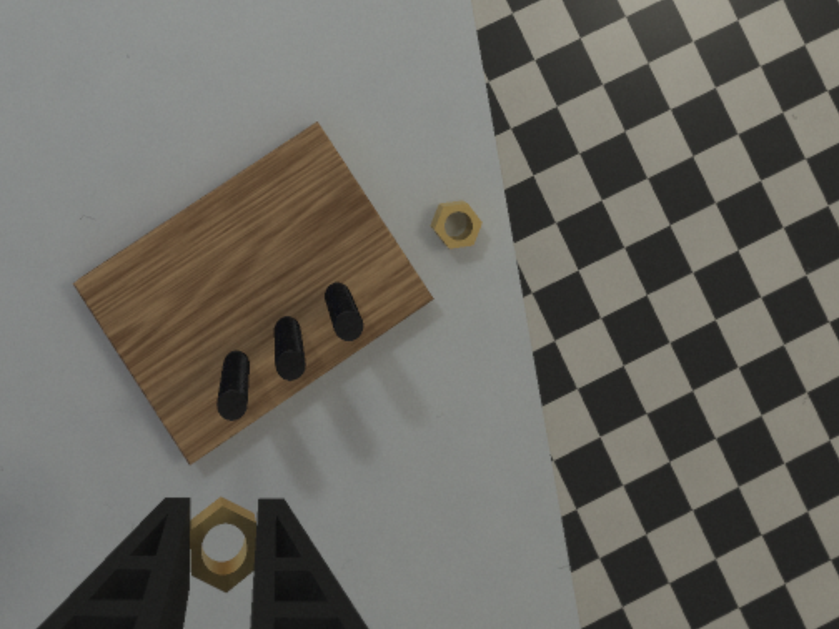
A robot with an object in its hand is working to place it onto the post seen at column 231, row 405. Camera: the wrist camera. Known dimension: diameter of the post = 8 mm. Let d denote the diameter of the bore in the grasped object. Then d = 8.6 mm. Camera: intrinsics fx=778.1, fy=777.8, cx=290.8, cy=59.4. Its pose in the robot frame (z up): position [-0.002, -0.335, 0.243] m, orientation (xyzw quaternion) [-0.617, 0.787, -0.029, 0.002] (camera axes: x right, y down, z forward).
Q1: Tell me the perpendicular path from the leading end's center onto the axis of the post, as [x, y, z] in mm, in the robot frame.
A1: [8.2, -1.9, 0.0]

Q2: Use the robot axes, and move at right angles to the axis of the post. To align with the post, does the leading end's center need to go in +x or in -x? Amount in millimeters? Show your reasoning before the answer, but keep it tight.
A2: Move right ≈ -1.0 mm, along [-0.34, -0.94, 0.00]
Move away from the camera ≈ -8.4 mm, along [-0.94, 0.34, 0.00]
x: -1.0 × -0.34 + -8.4 × -0.94 = 8.2 mm
Answer: +x, 8.2 mm

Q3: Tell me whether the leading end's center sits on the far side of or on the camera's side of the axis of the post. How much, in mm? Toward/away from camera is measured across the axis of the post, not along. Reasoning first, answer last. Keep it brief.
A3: Leading end at [222, 537], post at [231, 405]
Gap along the axis ≈ 44.1 mm
Pushed straight on, it lands at [232, 439]
Its miss has a component of 33.6 px away from the camera
Scale that way ≈ 4.01 px/mm
Offset = 33.6 / 4.01 = 8.4 mm
Answer: Far side, 8.4 mm

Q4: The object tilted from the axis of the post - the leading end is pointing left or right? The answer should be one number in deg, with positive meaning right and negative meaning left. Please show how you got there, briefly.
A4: Leading end at [222, 537]
10 mm back along its center line: [225, 555]
If it were straight, that would be at [219, 567]
The difference has a component of 4.0 px right
At about 5.38 px/mm, that's 4.0 / 5.38 = 0.7 mm
Its tail end leans asin(0.7 / 10) = 4° that way, so its leading end points left
Answer: -4

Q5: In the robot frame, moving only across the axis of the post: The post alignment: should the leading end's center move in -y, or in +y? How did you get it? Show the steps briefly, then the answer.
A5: Move right ≈ -1.0 mm, along [-0.34, -0.94, 0.00]
Move away from the camera ≈ -8.4 mm, along [-0.94, 0.34, 0.00]
y: -1.0 × -0.94 + -8.4 × 0.34 = -1.9 mm
Answer: -y

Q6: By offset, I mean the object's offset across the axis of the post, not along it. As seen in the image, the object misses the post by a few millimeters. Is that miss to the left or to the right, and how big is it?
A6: To the right, 1.0 mm

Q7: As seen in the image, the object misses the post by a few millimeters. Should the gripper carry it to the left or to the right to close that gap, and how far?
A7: To the left, 1.0 mm

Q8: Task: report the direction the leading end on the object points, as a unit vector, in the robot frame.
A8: [-0.18, 0.14, -0.97]

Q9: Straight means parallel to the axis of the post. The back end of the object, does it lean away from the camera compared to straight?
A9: No

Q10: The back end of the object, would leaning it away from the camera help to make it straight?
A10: Yes
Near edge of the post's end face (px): [233, 390]
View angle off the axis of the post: 21°
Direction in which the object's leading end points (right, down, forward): [-0.13, 0.25, 0.96]
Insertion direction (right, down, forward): [-0.03, 0.05, 1.00]
